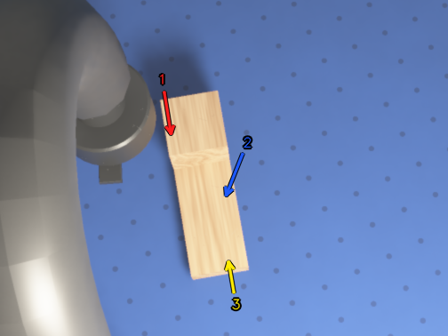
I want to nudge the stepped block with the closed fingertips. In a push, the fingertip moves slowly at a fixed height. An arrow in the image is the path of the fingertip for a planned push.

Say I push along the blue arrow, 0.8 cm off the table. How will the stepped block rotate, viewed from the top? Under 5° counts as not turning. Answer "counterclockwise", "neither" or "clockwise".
clockwise
